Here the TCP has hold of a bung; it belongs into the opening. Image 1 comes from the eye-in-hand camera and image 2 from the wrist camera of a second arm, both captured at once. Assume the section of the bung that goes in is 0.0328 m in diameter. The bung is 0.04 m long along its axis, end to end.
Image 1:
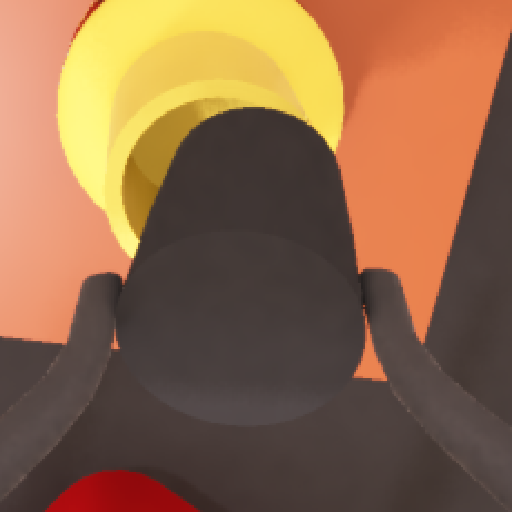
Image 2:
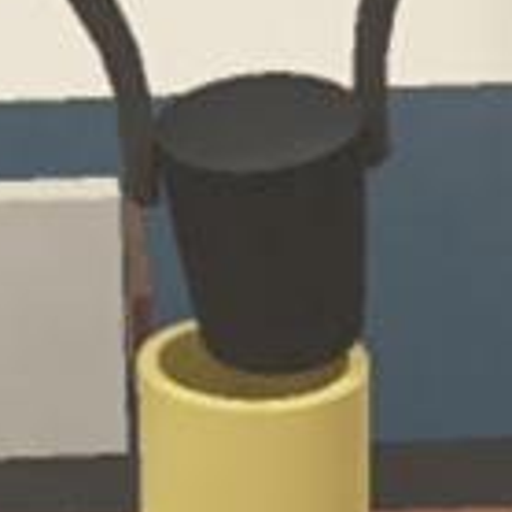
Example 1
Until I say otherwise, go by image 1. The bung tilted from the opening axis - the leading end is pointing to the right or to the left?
Right

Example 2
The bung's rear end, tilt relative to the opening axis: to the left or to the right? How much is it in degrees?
11 deg left
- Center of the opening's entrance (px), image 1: (218, 191)
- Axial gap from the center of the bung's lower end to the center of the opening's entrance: 4.7 mm
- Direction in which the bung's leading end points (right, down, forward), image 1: [0.06, -0.57, 0.82]
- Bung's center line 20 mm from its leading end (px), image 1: (248, 250)

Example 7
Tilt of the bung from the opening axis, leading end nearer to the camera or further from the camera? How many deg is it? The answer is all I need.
9 deg nearer

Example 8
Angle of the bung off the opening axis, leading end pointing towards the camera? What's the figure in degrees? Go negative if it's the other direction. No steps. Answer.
9
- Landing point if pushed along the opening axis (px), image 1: (252, 174)
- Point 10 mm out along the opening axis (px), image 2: (251, 303)
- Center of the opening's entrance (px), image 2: (252, 358)
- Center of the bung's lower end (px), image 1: (255, 183)
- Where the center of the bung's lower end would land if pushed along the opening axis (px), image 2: (281, 348)
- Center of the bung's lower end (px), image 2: (280, 322)
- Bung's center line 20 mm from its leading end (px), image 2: (269, 224)

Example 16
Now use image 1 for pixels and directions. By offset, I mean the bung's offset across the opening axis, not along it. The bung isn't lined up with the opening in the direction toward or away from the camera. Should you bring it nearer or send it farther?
Farther
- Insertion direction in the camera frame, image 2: [0.03, 0.99, 0.16]
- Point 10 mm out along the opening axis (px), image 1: (222, 211)

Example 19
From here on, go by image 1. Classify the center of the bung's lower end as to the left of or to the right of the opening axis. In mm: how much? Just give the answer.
6.6 mm right

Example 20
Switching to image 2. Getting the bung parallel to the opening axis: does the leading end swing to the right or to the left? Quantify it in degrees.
5 deg left

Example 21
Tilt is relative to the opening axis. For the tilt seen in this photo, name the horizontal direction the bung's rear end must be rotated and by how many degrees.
Right, 5°

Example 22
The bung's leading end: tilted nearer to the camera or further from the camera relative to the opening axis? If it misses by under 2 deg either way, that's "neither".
Further
